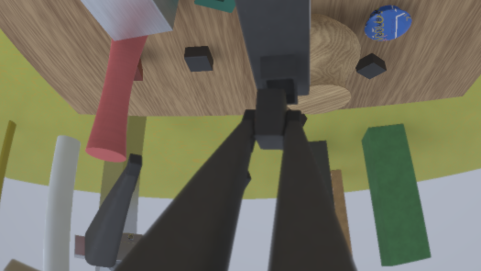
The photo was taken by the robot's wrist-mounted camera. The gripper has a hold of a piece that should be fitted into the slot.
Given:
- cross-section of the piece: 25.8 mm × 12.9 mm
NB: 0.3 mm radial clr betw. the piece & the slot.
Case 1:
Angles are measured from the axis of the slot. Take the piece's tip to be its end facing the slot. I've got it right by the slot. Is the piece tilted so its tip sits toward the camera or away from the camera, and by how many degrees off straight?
Tip toward the camera, 5°
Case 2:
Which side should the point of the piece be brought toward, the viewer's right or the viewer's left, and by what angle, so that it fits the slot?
The viewer's left, 5°
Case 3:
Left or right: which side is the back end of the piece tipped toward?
Left
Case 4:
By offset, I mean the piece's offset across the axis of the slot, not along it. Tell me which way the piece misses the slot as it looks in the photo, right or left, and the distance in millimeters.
Left, 4 millimeters
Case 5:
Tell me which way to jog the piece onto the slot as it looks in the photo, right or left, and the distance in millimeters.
Right, 4 millimeters
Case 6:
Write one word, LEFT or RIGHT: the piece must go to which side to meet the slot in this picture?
RIGHT
